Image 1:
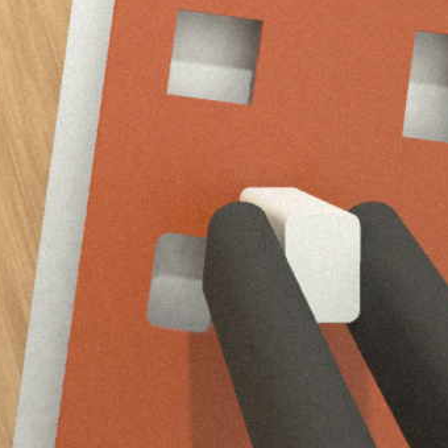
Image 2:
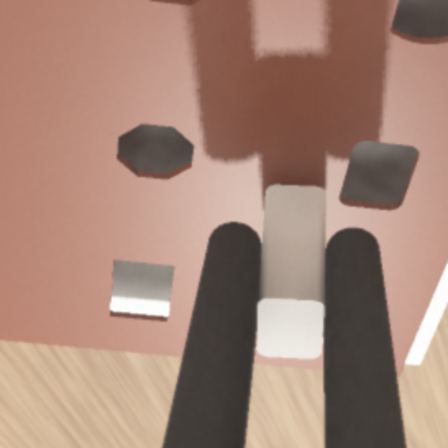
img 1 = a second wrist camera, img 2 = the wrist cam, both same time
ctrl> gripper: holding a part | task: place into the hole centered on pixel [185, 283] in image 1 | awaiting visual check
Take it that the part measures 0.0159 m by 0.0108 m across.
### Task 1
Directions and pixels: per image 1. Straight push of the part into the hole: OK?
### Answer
Not yet. Tilt the part's tail end 2° left, pivoting on its tip. Roll it 8° clockwise, as seen from its tail end. Move the part 14.5 mm left and 9.1 mm down in the image. Then push it straight in.
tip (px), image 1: (270, 233)
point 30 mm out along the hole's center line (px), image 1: (218, 332)
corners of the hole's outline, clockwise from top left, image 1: (157, 230), (225, 240), (212, 336), (145, 326)
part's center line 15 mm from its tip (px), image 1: (299, 252)
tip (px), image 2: (295, 216)
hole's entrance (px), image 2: (378, 176)
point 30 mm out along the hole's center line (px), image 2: (391, 315)
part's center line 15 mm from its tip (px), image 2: (292, 279)
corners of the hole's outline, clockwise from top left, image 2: (355, 139), (422, 147), (399, 211), (336, 205)
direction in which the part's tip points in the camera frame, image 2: [0.06, -0.69, 0.73]
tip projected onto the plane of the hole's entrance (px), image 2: (295, 210)
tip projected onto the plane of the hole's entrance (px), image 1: (268, 232)
